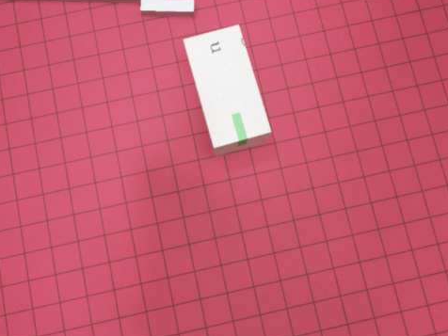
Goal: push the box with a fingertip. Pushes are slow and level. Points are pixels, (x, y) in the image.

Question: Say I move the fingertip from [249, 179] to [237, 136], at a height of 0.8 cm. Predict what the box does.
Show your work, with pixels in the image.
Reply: In the image, it goes mostly up.
The center of mass is at [226, 93]. Projected to the push's height, it's at [226, 98].
The push's line passes through the center of mass.
Pushing up, through the center of mass, slides it with almost no turn.
Answer: It slides along with almost no turn.
